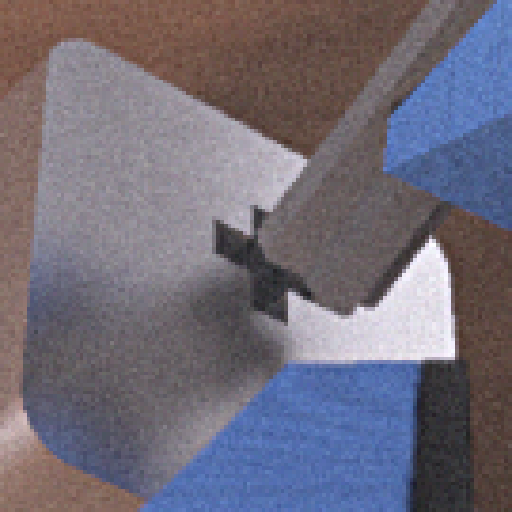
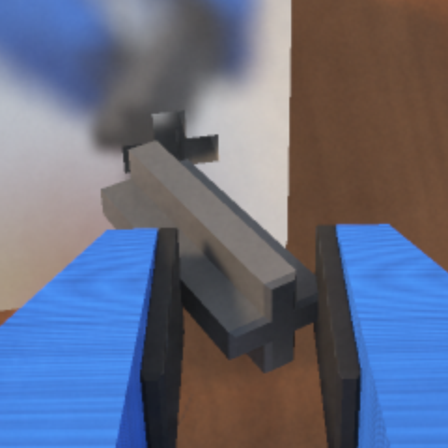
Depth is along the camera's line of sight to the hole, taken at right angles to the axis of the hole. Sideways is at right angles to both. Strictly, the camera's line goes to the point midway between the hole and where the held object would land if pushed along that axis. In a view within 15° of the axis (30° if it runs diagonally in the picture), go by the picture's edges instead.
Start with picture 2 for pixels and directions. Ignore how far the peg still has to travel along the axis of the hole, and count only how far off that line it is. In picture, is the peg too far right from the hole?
No
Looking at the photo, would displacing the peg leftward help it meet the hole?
No
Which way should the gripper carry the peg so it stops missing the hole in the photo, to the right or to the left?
It should carry it to the right.
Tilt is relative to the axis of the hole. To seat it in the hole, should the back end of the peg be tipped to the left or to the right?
left
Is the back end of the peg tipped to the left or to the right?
right
